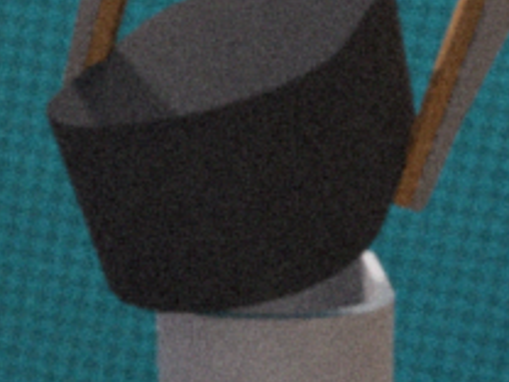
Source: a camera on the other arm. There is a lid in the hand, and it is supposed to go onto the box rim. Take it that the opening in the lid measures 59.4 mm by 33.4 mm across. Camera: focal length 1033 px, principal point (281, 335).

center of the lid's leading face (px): (274, 197)
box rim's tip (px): (275, 273)
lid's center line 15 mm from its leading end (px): (247, 95)
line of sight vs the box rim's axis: 79 deg
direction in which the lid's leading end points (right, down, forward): [0.23, 0.84, 0.49]
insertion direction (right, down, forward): [0.00, 0.97, 0.25]
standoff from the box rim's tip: 12 mm
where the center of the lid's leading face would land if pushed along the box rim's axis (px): (274, 279)
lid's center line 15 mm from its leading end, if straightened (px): (273, 87)
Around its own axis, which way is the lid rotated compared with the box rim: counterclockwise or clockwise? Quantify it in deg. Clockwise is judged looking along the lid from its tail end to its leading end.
18 deg clockwise
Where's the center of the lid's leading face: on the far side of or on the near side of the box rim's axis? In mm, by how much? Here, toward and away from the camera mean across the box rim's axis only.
5 mm to the near side
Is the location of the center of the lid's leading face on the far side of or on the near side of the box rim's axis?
near side
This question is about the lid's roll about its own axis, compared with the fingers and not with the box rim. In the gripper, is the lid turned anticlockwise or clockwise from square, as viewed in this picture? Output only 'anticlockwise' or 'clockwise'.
clockwise
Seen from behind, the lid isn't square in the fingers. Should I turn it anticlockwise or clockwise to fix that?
anticlockwise
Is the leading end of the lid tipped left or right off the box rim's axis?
right
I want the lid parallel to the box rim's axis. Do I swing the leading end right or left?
left
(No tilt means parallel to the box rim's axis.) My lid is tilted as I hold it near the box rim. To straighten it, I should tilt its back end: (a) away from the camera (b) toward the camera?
a
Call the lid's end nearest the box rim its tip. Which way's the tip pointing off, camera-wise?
Away from the camera.
